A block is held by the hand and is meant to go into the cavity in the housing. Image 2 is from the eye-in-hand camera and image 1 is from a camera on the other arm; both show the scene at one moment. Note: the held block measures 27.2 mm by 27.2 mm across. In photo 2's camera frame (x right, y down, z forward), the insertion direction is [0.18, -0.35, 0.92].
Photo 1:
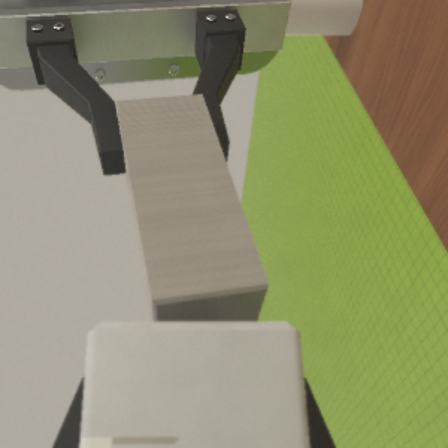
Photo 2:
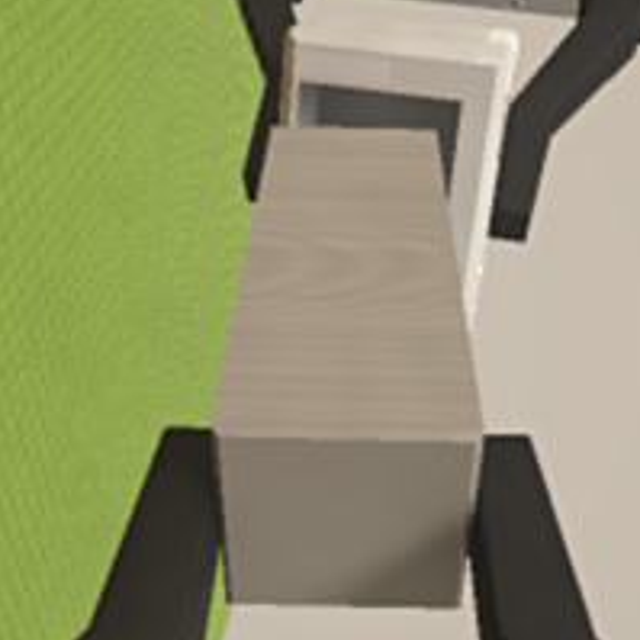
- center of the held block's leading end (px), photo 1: (208, 326)
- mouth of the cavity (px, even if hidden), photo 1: (201, 348)
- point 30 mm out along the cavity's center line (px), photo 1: (200, 236)
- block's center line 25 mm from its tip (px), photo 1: (189, 250)
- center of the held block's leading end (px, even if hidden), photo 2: (352, 199)
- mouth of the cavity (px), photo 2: (371, 173)
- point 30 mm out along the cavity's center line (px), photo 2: (339, 211)
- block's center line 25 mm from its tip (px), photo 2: (350, 274)
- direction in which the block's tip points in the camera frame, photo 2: [0.01, -0.57, 0.82]
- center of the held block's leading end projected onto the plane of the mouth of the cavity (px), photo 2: (359, 191)
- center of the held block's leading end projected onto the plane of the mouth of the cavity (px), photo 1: (208, 352)
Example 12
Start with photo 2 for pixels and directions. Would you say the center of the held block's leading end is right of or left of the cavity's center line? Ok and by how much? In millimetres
2.1 mm left
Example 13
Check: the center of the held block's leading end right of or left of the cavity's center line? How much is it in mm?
2.1 mm left
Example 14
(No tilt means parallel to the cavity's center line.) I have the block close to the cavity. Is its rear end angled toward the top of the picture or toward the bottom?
Bottom
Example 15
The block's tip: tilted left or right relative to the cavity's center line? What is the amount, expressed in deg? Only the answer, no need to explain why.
9.4° left
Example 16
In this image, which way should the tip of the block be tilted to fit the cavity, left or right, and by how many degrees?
Right, 9.4 degrees
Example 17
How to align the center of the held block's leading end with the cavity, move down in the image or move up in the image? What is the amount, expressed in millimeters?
3.4 mm up
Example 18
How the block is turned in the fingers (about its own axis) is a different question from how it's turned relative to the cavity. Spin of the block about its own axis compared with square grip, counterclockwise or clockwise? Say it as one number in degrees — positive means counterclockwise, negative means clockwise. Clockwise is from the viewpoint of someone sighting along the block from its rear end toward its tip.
0.0
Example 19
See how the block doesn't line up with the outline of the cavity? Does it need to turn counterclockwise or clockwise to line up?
clockwise
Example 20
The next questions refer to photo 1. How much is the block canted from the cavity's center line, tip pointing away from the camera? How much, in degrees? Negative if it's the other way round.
-12.8
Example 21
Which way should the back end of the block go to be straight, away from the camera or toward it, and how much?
Toward the camera, 12.8 degrees.
